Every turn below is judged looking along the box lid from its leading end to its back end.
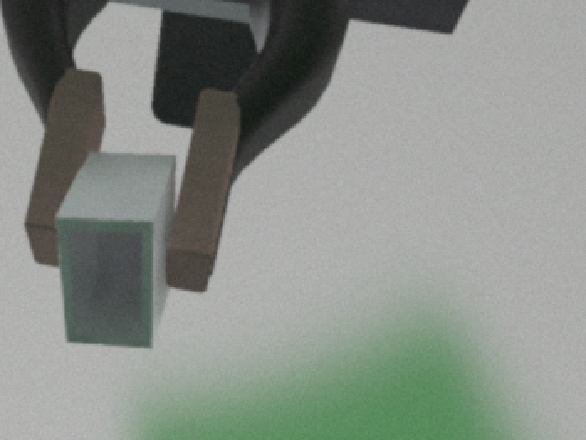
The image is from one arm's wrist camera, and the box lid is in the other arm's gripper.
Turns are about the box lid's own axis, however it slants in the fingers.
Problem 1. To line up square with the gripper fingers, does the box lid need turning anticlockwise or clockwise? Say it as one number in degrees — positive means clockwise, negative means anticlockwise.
7
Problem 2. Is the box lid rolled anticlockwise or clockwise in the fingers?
Anticlockwise
